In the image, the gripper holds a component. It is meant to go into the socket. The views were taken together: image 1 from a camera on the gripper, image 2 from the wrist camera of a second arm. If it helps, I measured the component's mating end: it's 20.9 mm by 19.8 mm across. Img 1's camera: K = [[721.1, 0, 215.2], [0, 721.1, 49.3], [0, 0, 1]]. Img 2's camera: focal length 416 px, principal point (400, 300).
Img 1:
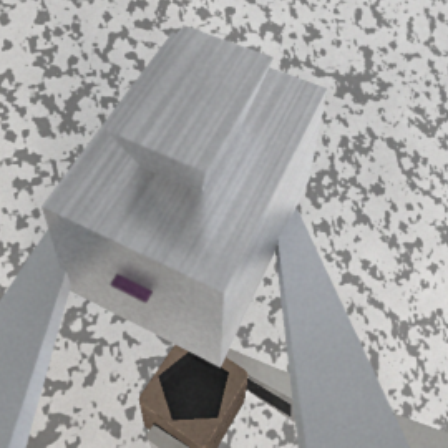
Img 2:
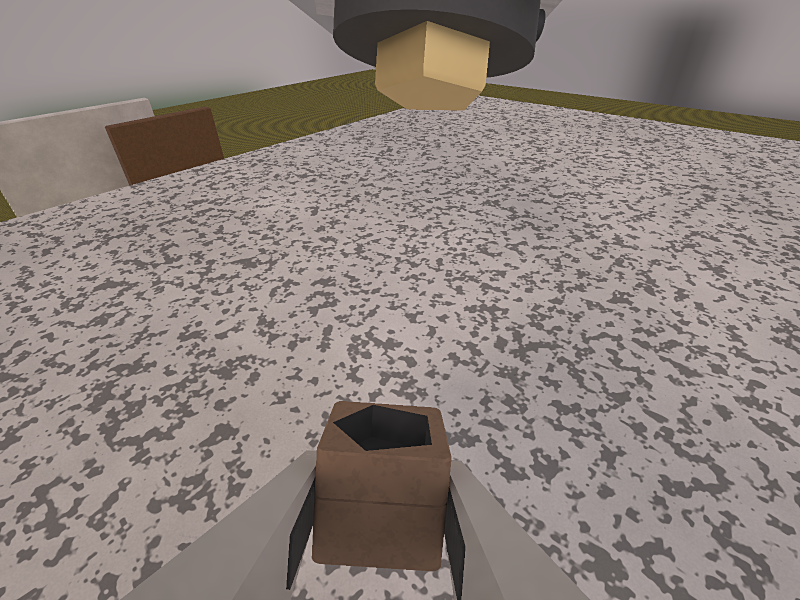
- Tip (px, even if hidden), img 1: (196, 272)
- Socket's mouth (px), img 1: (194, 386)
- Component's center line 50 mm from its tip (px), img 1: (194, 152)
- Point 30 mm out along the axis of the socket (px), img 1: (193, 348)
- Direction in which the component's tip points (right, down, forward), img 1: [-0.01, 0.69, 0.73]
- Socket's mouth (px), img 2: (386, 426)
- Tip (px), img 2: (430, 96)
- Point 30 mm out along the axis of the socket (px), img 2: (396, 289)
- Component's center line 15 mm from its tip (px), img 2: (437, 13)
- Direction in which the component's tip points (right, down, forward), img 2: [-0.07, 0.99, 0.15]
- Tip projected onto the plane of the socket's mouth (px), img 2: (404, 424)
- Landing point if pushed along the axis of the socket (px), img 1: (197, 372)
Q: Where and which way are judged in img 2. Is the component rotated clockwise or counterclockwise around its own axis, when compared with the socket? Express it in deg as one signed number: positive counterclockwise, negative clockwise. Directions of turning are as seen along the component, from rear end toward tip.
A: 7
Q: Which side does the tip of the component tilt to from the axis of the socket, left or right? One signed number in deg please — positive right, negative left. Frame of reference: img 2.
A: 0
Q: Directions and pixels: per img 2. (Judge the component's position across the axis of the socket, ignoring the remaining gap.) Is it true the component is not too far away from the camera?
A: No
